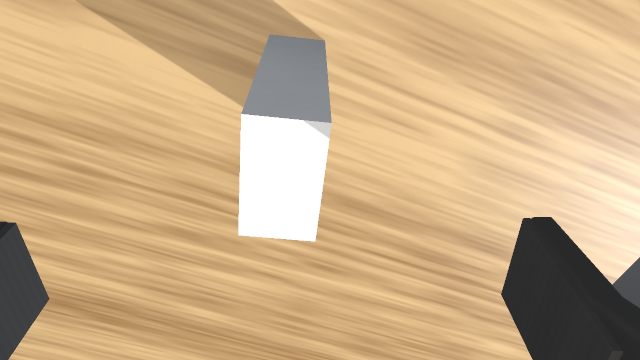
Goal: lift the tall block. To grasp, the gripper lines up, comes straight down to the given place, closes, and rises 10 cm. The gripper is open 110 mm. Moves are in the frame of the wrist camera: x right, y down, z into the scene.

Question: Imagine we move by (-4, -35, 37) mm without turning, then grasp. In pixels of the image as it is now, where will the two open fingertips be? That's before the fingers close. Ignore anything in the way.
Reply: (97, 128) and (447, 125)

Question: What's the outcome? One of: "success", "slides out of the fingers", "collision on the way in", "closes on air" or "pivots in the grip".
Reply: success

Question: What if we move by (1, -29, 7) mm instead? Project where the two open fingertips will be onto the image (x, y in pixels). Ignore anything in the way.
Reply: (56, 137) and (502, 134)

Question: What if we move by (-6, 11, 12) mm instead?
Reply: (43, 294) and (468, 290)

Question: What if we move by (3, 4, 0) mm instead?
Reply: (47, 278) and (522, 273)

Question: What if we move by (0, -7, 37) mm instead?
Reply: (110, 216) and (460, 213)
